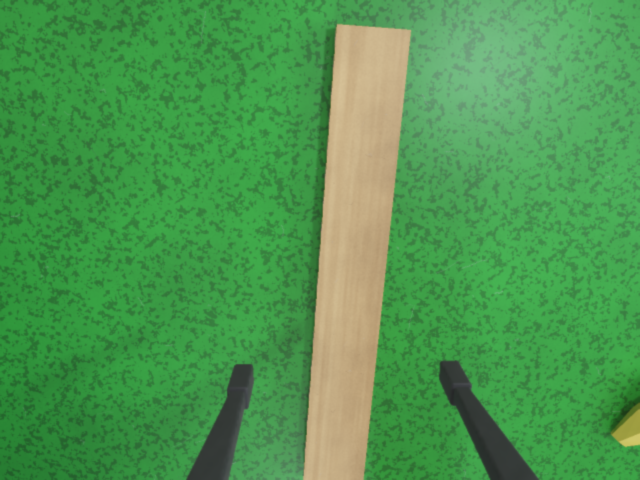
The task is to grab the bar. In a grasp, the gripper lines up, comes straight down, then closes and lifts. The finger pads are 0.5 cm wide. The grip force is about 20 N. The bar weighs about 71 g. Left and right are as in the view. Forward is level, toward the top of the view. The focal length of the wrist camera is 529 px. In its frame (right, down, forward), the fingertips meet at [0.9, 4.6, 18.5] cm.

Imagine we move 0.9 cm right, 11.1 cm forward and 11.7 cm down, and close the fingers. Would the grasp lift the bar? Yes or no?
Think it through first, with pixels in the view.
Open fingertips: [289, 66] and [416, 64]
Their height above the table: 0.8 cm
Way in: clear.
The fingers overlap it by 0.4 cm from their tips.
Width at the pads: 3.7 cm
Once gripped, the pads press on it head-on.
Weight: about 71 g
Center of mass: [350, 275], 11.4 cm horizontally from the middle of where it's gripped
The pads can hold that.
Answer: Yes

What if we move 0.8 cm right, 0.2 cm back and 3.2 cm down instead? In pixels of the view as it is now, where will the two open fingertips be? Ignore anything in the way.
[281, 338] and [439, 336]

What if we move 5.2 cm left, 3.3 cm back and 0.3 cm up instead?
[110, 461] and [292, 457]

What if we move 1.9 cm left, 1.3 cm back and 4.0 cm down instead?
[220, 355] and [371, 353]

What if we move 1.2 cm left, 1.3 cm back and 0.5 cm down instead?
[222, 399] and [400, 396]

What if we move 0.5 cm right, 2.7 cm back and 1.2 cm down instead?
[273, 422] and [441, 419]

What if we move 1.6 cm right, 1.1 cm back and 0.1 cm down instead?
[298, 400] and [480, 396]

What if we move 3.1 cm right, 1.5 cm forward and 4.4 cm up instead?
[350, 403] and [595, 398]

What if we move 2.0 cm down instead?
[259, 348] and [427, 345]
